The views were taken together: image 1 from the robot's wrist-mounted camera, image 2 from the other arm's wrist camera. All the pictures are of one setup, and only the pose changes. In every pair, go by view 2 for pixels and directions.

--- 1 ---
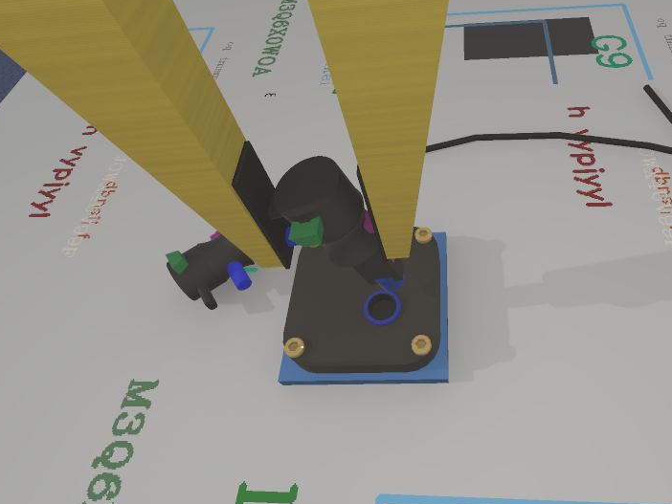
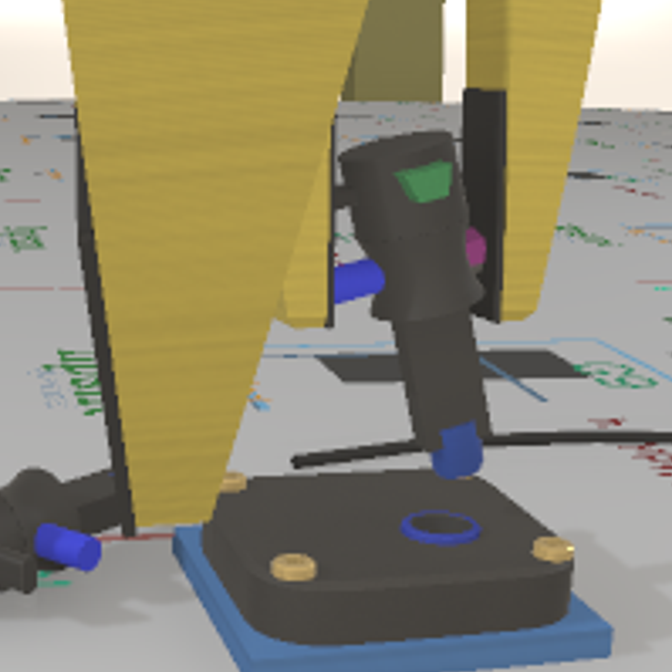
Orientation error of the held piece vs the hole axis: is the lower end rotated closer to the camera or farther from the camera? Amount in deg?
farther, 6°
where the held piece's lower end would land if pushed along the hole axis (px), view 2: (456, 510)

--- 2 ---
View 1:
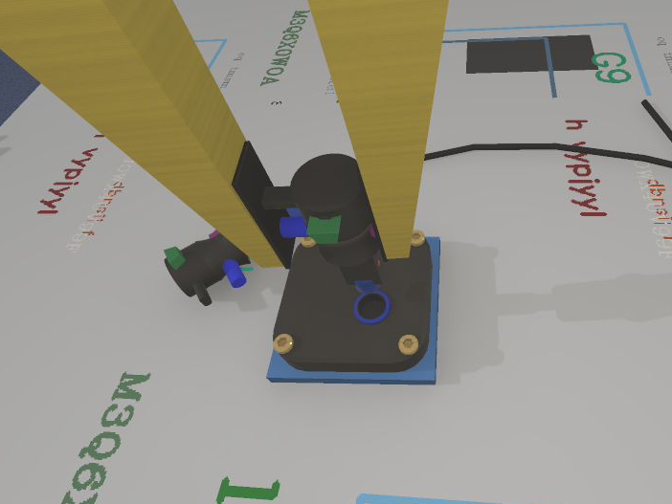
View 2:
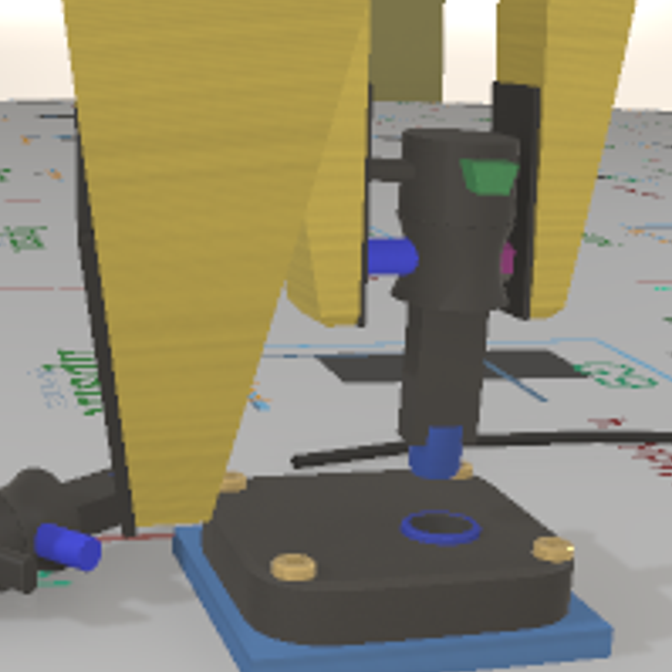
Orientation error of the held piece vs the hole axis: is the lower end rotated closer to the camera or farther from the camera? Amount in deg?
farther, 2°
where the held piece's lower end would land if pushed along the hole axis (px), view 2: (430, 514)

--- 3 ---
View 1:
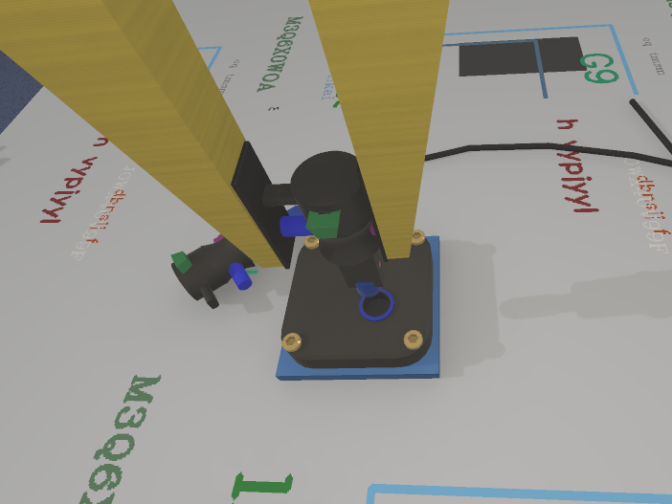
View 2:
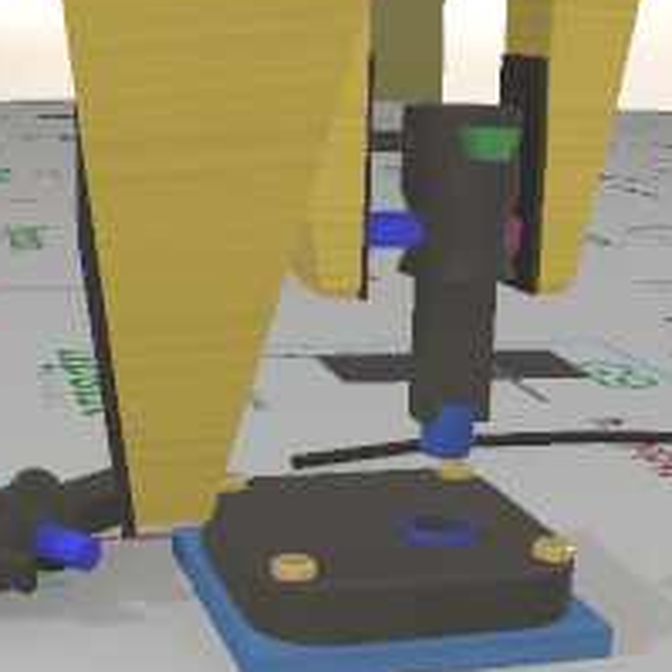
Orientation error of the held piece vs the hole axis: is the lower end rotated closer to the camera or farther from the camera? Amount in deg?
0°
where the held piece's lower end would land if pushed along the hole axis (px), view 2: (441, 523)
